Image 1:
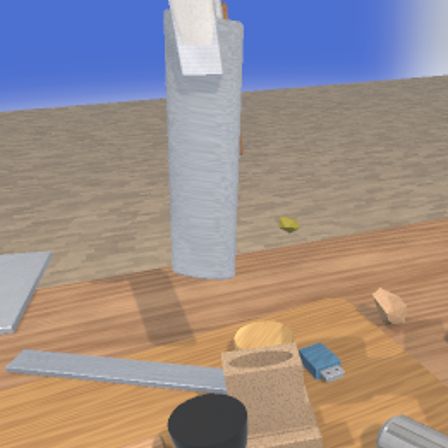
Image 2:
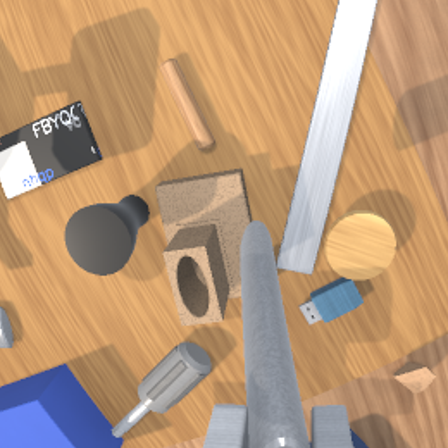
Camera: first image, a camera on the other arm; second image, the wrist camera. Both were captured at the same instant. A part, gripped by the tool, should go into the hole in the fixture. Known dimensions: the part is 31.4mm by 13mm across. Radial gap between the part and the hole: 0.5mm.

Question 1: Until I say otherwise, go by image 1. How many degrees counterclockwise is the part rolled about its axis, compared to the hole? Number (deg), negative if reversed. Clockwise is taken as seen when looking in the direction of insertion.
-10
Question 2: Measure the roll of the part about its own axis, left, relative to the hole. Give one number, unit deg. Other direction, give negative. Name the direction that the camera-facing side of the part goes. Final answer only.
10
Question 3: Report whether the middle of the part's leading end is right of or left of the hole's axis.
Left
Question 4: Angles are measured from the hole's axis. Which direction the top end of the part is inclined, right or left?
It is inclined to the right.
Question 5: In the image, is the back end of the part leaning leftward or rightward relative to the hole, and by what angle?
Rightward, 9°
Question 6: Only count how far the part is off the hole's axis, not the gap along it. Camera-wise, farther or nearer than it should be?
Farther
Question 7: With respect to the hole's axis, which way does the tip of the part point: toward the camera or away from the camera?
Toward
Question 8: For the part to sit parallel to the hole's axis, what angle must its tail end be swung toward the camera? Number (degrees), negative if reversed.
3
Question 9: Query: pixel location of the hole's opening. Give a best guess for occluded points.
[261, 358]
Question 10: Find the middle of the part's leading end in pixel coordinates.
[203, 274]
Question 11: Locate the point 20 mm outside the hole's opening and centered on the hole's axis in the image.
[257, 324]
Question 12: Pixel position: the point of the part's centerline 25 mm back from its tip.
[203, 226]
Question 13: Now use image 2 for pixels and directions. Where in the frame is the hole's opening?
[192, 287]
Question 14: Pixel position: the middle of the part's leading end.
[256, 255]
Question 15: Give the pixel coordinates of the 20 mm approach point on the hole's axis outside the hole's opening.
[185, 304]
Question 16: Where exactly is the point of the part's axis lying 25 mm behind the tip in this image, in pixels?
[259, 287]
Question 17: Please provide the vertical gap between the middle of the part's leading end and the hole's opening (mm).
31.8
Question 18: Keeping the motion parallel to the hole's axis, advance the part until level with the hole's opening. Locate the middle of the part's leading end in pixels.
[258, 233]
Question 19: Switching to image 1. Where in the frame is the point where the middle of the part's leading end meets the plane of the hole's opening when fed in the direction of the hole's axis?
[213, 327]
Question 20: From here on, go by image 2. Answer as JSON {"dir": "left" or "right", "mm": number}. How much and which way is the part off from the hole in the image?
{"dir": "right", "mm": 22.3}
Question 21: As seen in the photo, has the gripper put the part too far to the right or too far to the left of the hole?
It has put it too far to the right.
